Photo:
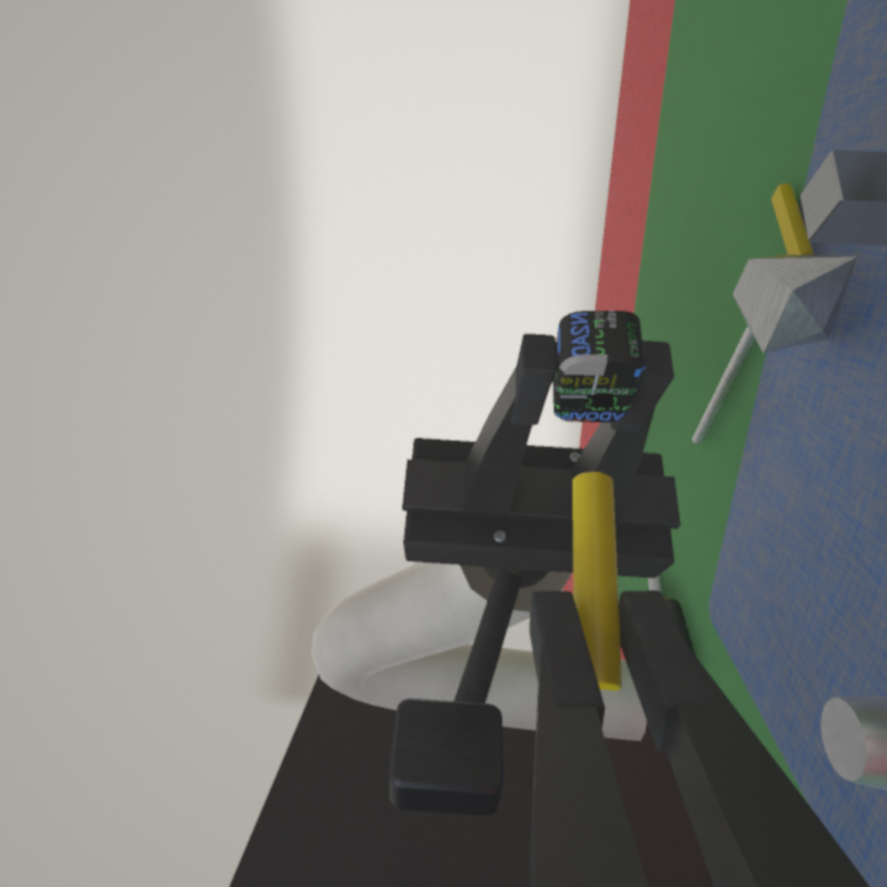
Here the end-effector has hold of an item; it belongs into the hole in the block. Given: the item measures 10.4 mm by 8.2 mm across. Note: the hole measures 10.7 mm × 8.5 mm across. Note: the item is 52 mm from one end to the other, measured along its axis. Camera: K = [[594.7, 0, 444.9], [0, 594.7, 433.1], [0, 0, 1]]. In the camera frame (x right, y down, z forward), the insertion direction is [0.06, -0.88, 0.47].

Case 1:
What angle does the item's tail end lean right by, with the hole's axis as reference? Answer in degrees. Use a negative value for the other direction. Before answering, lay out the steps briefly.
Leading end at [592, 480]
30 mm back along its center line: [595, 591]
If it were straight, that would be at [599, 593]
The difference has a component of 3.4 px left
At about 4.23 px/mm, that's 3.4 / 4.23 = 0.8 mm
Its tail end leans asin(0.8 / 30) = 2° that way, so its leading end points right
Answer: -2
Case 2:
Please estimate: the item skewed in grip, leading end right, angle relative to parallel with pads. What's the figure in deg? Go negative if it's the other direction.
+6
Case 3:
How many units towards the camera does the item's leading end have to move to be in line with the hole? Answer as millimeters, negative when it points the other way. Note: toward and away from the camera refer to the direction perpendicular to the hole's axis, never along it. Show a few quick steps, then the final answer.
Leading end at [592, 480], hole at [600, 402]
Gap along the axis ≈ 25.3 mm
Pushed straight in, it lands at [588, 399]
Its miss has a component of 3.9 px closer to the camera
Scale that way ≈ 1.78 px/mm
Offset = 3.9 / 1.78 = 2.2 mm
Answer: -2.2
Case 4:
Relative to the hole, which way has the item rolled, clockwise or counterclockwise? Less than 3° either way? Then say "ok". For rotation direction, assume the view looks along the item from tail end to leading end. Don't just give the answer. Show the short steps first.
Across its leading end, its midline runs from [573, 479] to [612, 481]
Matched to the hole, that would run from [573, 479] to [612, 481]
So it's rolled about 0°
Answer: ok
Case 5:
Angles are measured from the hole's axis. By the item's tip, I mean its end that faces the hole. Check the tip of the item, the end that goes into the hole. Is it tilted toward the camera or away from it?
Away from it
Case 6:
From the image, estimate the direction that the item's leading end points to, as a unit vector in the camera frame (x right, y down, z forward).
[0.10, -0.85, 0.51]
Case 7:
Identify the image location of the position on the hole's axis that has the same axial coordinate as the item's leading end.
[606, 483]
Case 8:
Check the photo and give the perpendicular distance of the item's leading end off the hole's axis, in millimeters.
4.1 mm
